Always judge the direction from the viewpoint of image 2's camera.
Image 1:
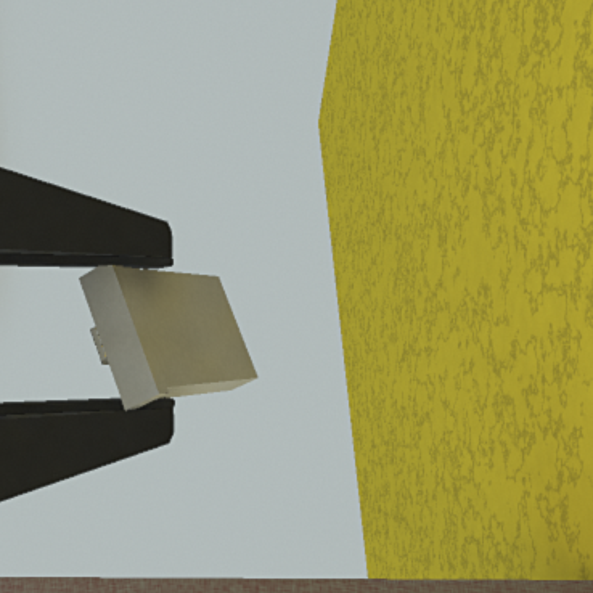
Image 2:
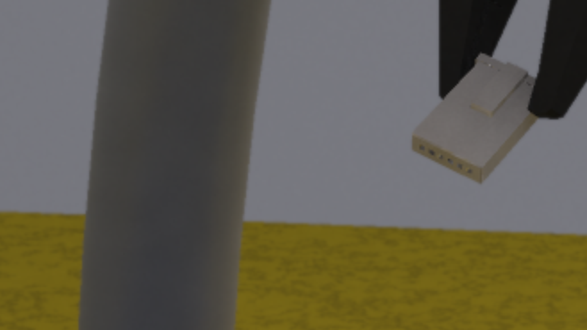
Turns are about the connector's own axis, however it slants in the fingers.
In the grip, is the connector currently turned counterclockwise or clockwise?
clockwise
